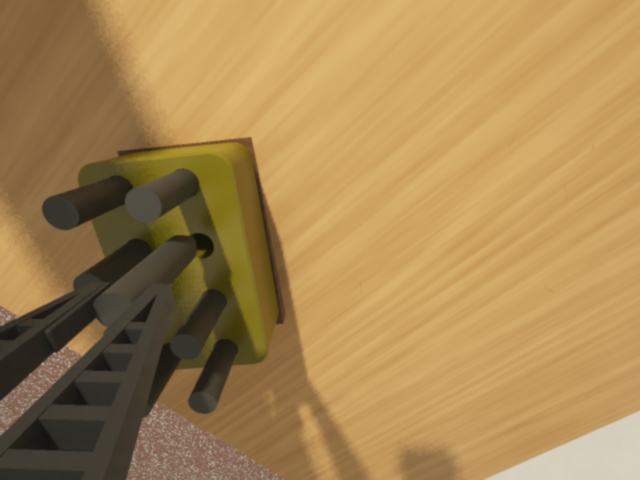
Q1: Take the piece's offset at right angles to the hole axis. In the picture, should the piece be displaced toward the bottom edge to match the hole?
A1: Yes
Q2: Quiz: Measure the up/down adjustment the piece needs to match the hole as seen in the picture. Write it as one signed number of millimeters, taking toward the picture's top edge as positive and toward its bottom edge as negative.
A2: -6.5 mm
